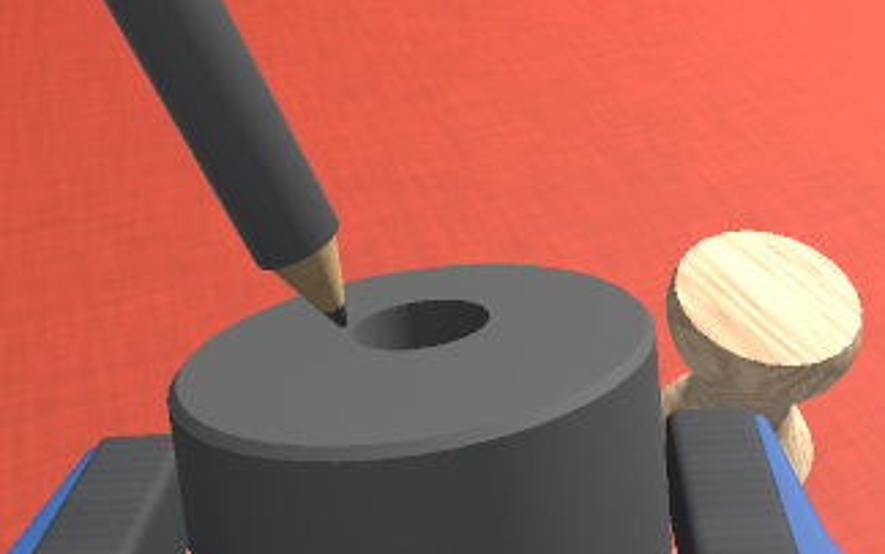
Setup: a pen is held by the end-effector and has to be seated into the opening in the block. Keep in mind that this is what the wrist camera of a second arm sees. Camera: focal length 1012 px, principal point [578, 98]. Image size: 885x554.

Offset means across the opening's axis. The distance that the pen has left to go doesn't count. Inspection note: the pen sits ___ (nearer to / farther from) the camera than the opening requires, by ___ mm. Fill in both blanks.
Farther from, 2.6 mm
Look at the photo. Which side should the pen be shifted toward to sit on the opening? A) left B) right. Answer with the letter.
B
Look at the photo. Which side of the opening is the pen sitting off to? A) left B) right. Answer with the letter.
A
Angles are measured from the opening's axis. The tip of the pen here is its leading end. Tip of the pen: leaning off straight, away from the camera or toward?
Away
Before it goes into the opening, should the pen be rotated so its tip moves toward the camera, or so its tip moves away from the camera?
It should be rotated so its tip moves toward the camera.
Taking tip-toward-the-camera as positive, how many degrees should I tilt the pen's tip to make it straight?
12 degrees
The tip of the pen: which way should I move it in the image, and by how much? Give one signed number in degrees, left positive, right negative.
18°
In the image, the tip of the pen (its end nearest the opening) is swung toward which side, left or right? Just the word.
right
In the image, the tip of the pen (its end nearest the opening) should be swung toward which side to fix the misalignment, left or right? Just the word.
left
